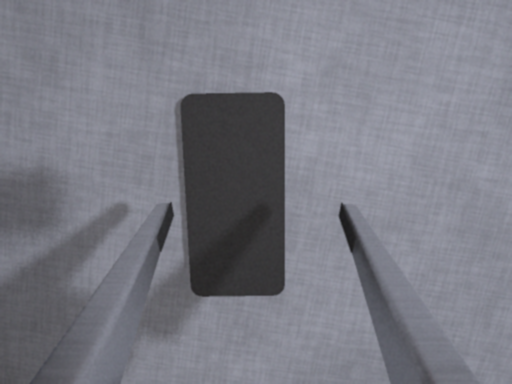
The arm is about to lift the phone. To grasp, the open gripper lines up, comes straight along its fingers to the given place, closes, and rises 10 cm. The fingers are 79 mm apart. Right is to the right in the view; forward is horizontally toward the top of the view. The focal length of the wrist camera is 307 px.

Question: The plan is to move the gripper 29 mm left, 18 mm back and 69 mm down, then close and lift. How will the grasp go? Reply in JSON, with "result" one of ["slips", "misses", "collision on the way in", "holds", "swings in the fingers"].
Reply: {"result": "collision on the way in"}

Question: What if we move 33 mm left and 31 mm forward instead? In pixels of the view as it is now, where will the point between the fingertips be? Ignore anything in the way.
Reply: (184, 142)

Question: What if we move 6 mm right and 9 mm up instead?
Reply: (268, 213)

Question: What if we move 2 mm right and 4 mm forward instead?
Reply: (261, 201)

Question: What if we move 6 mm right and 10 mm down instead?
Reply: (268, 204)

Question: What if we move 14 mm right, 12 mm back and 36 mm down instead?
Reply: (280, 214)

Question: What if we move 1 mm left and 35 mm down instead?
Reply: (254, 195)

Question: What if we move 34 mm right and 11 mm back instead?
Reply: (326, 230)
